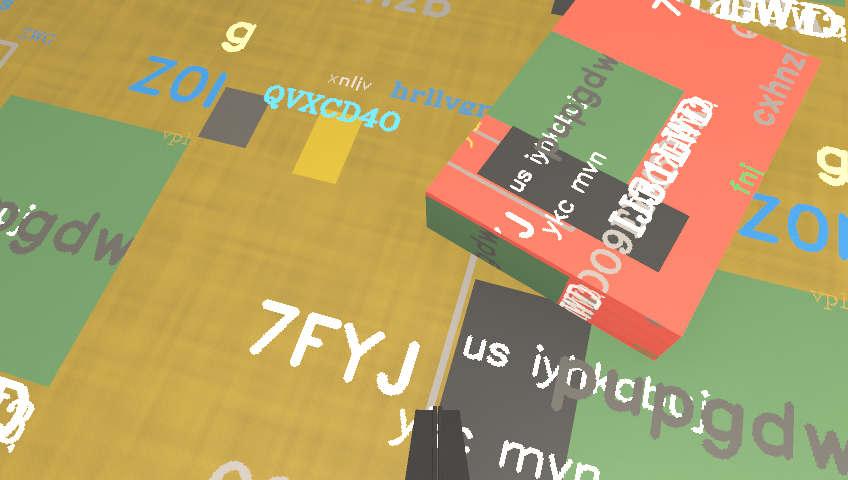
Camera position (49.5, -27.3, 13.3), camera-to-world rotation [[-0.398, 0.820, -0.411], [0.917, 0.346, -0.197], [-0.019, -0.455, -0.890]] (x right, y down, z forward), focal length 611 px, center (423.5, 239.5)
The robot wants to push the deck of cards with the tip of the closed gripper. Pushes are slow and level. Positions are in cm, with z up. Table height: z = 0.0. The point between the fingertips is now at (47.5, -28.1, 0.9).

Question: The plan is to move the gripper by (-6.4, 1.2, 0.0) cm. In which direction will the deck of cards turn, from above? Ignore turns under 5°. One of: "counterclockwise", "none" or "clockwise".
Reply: none

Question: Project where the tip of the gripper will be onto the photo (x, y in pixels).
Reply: (591, 192)

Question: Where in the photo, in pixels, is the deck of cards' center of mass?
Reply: (624, 143)
